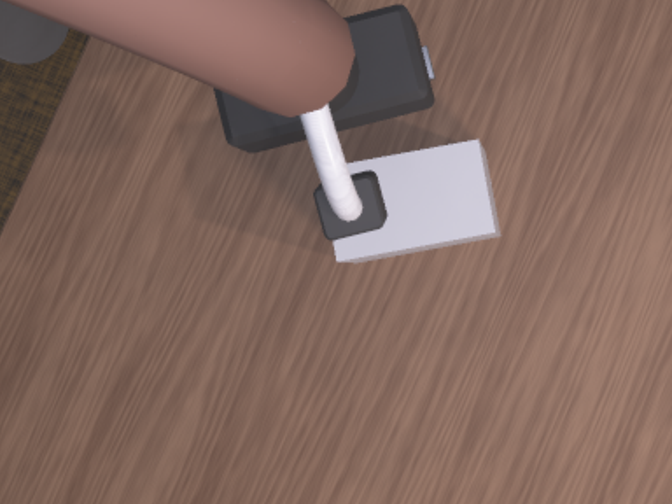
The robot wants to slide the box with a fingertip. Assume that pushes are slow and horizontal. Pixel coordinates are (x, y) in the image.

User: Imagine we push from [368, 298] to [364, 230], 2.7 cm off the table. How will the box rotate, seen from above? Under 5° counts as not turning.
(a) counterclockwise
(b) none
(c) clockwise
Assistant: c
